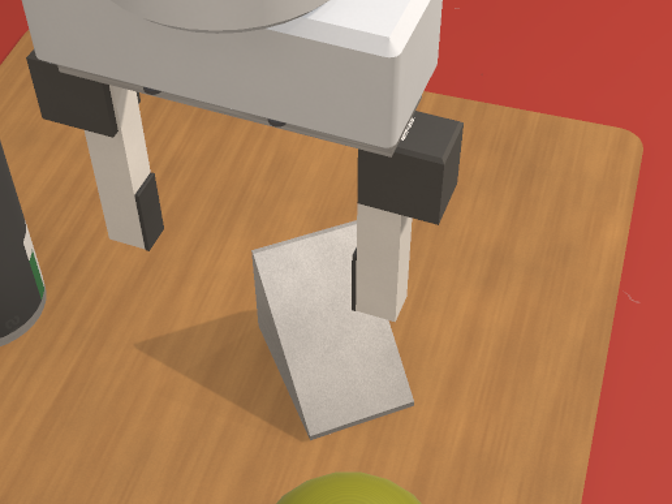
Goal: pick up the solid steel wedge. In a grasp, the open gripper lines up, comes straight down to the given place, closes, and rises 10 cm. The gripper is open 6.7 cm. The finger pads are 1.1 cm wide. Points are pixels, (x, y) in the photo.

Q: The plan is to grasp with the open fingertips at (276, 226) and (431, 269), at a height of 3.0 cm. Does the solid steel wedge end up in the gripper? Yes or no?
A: No
